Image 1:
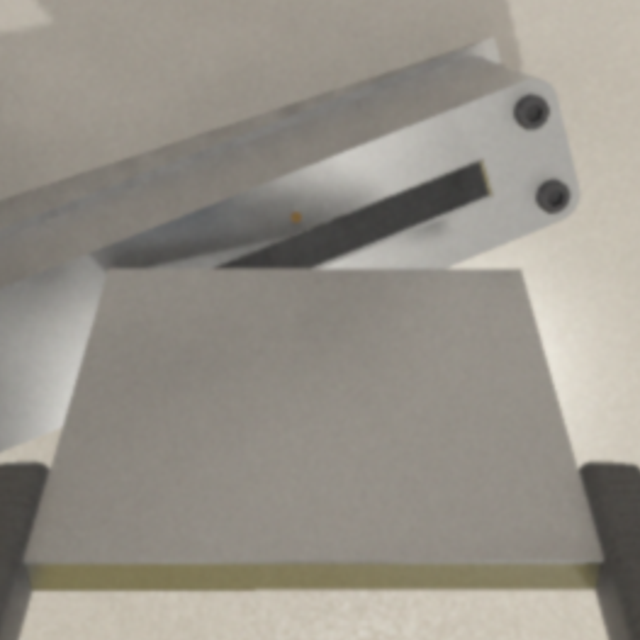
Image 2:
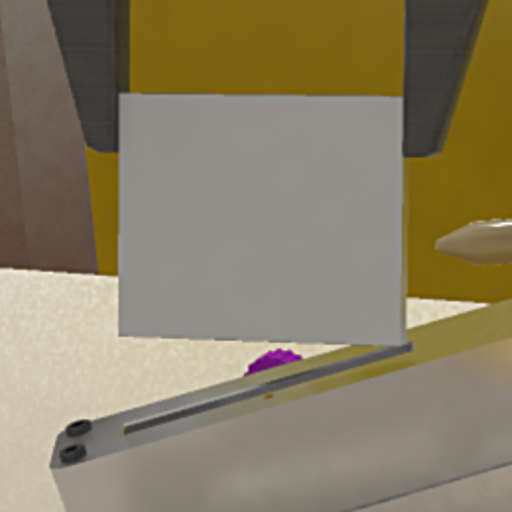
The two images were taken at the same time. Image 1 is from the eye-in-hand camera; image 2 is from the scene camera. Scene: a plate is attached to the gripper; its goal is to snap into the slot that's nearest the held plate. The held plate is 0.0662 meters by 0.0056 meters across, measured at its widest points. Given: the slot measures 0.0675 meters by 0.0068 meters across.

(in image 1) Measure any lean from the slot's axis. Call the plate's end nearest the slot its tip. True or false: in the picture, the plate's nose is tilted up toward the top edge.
True

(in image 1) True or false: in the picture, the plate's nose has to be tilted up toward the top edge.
False

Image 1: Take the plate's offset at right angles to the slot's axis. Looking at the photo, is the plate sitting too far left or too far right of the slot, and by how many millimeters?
Too far left, 1.2 mm

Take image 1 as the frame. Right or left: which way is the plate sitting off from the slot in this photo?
left

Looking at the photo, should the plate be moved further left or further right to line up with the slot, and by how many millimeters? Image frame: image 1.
Further right, 1.2 mm

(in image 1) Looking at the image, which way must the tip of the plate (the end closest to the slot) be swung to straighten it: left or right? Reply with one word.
left

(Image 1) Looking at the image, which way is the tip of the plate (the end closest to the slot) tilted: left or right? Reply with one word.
right

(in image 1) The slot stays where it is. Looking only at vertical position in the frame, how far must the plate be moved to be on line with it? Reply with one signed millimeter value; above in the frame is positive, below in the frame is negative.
+1.4 mm

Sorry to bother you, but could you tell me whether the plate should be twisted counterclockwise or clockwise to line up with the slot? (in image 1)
Counterclockwise

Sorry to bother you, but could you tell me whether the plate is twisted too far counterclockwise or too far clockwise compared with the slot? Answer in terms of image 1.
Clockwise

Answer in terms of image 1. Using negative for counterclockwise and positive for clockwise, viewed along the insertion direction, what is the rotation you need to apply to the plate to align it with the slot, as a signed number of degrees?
-17°
